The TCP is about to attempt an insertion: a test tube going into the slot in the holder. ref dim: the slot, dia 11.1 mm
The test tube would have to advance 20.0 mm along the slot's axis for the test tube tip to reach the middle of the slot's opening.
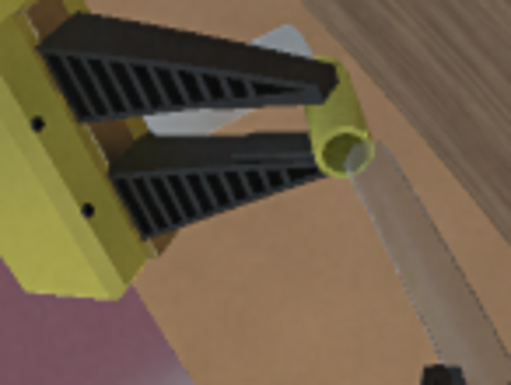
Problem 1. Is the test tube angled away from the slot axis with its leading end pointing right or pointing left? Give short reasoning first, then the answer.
Leading end at (367, 160)
50 mm back along its center line: (446, 303)
If it were straight, that would be at (413, 310)
The difference has a component of 33.9 px right
At about 5.84 px/mm, that's 33.9 / 5.84 = 5.8 mm
Its back end leans asin(5.8 / 50) = 7° that way, so its leading end points left
So: Left
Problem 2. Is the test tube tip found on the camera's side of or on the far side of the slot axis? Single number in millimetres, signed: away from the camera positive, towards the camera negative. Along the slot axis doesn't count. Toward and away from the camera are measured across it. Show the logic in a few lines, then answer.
Leading end at (367, 160), slot at (345, 153)
Gap along the axis ≈ 20.0 mm
Pushed straight in, it lands at (353, 118)
Its miss has a component of 31.6 px towards the camera
Scale that way ≈ 3.63 px/mm
Offset = 31.6 / 3.63 = 8.7 mm
So: -8.7
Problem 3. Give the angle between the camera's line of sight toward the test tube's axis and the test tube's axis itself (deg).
33
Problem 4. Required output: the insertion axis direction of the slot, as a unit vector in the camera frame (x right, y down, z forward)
[-0.02, -0.72, 0.70]
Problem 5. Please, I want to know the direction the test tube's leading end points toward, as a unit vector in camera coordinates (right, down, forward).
[-0.13, -0.69, 0.71]
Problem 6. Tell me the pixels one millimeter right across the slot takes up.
4.1
